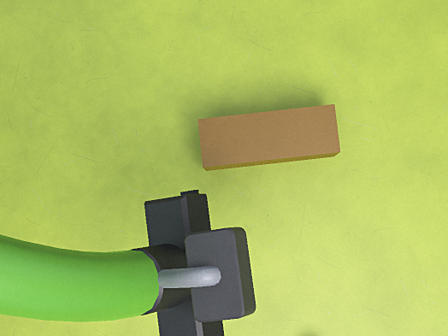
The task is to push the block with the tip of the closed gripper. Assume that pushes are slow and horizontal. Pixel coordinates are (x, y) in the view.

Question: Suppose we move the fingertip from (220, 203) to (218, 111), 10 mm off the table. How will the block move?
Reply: It slides, and turns clockwise by about 45° (seen from above).
